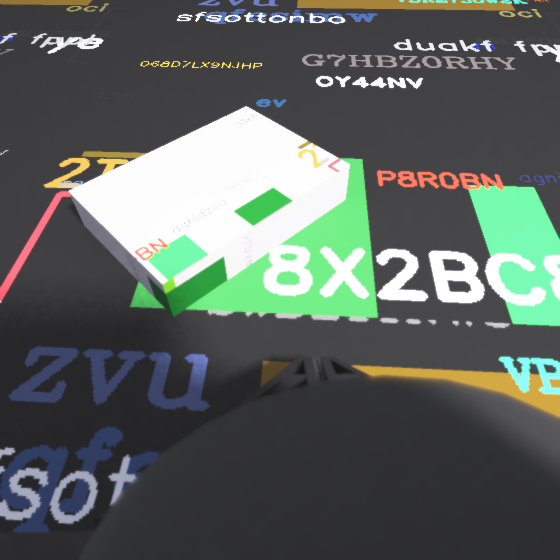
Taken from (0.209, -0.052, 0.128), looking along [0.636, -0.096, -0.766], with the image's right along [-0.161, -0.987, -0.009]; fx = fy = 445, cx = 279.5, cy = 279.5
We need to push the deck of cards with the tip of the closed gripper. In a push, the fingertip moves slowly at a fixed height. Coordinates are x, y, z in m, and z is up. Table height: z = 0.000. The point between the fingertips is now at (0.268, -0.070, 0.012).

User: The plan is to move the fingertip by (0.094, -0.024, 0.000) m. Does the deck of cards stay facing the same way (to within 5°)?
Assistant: No.

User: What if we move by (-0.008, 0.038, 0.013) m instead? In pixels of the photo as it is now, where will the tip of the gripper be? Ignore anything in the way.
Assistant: (174, 402)

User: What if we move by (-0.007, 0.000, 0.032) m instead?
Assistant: (329, 336)
